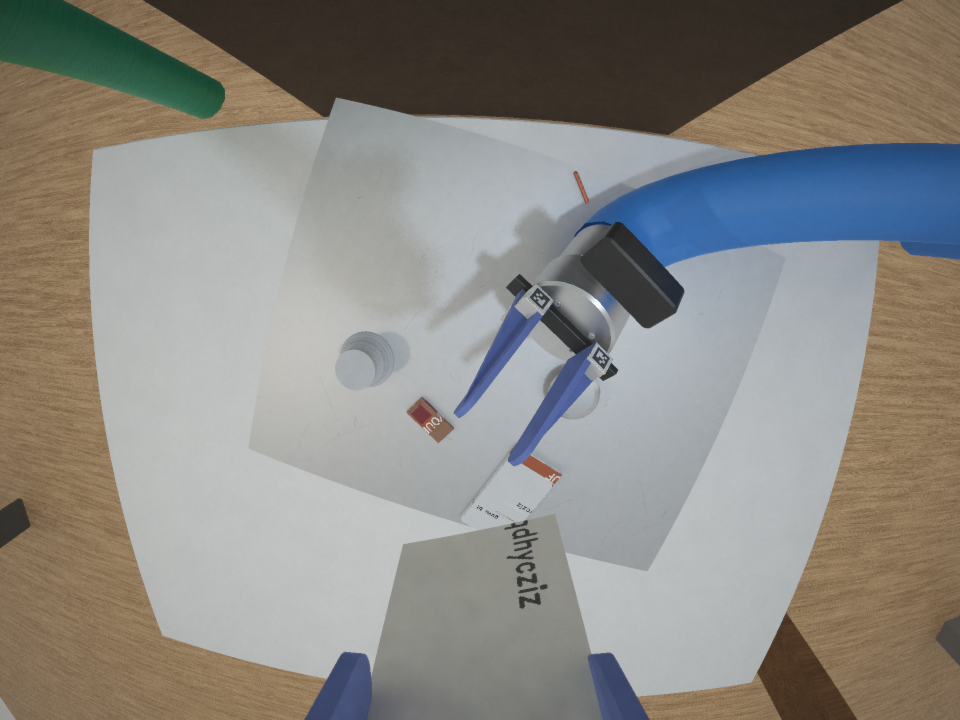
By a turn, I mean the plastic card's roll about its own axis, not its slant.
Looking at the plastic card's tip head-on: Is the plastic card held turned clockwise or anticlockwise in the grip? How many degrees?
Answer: 14 degrees clockwise
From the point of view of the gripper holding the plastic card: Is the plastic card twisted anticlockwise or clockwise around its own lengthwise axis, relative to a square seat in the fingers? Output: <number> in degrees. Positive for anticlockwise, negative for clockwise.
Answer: 14
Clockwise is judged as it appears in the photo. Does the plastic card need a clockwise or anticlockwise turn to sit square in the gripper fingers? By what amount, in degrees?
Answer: 14 degrees clockwise
